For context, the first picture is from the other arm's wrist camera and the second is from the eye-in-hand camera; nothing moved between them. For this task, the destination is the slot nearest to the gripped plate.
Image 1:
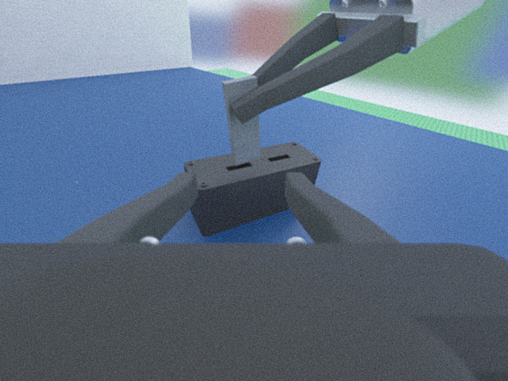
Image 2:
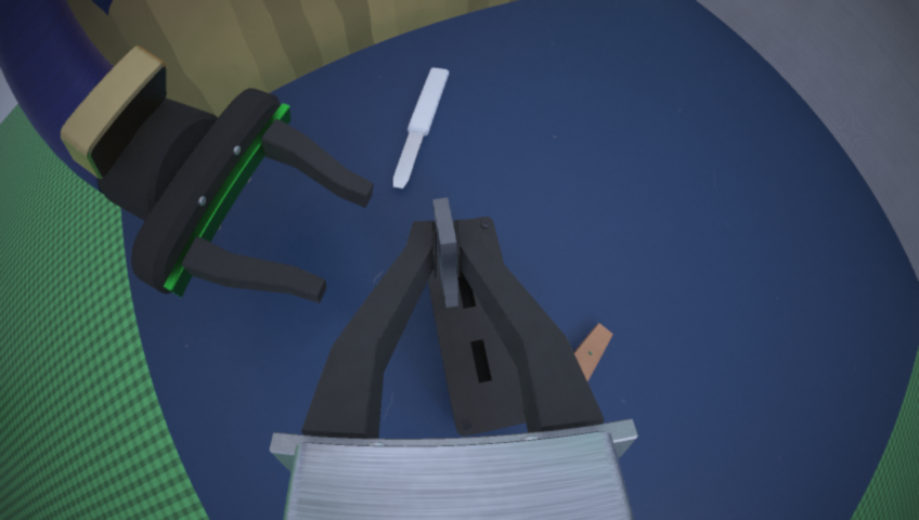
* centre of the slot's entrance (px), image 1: (239, 166)
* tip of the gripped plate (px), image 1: (247, 159)
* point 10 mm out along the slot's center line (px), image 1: (239, 156)
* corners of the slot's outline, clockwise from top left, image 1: (225, 167), (249, 162), (252, 165), (228, 171)
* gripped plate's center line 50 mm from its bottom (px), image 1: (241, 96)
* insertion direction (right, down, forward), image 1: [-0.07, 0.80, 0.60]
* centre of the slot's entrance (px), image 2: (465, 288)
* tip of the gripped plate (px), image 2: (448, 288)
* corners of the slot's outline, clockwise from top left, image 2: (455, 270), (467, 268), (476, 306), (463, 308)
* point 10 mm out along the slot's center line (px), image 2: (466, 282)
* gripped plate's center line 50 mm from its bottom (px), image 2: (445, 234)
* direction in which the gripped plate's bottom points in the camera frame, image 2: [0.00, 0.49, 0.87]
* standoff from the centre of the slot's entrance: 12 mm
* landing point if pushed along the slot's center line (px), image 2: (448, 294)
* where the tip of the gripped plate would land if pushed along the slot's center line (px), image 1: (246, 171)

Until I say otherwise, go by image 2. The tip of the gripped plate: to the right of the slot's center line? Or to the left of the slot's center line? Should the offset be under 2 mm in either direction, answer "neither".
left

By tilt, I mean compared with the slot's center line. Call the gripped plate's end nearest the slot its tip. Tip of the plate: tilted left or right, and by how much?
Right by 3°

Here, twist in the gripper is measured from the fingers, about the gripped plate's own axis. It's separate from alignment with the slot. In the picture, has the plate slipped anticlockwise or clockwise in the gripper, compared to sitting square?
anticlockwise

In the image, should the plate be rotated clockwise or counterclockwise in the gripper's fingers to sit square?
clockwise

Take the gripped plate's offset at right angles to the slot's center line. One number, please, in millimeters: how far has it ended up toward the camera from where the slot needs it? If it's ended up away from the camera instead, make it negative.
+4 mm

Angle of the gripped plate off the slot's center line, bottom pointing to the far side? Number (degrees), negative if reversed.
-8

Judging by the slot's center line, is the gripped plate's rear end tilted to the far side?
yes

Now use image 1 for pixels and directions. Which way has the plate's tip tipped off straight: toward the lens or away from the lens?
Away from the lens, by 4°.
